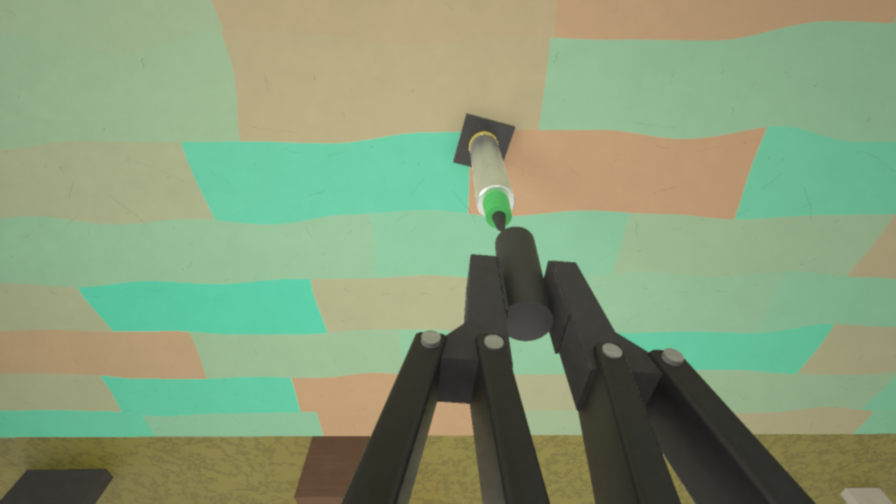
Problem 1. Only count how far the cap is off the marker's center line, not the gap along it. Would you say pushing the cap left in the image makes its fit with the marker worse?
No
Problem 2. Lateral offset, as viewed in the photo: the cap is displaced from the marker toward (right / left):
Right
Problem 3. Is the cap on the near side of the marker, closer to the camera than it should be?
No
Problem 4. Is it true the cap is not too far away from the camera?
No
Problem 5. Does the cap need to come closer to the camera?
Yes.
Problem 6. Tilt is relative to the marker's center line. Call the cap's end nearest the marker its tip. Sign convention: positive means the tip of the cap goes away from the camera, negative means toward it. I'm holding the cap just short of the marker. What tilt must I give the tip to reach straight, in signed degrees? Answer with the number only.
-3
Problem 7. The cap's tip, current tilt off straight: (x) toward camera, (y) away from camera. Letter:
y
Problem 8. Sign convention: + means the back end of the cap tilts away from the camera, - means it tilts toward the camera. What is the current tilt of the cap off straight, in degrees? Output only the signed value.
-3
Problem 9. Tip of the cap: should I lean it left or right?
Left.
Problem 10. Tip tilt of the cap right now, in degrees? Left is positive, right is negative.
-3°
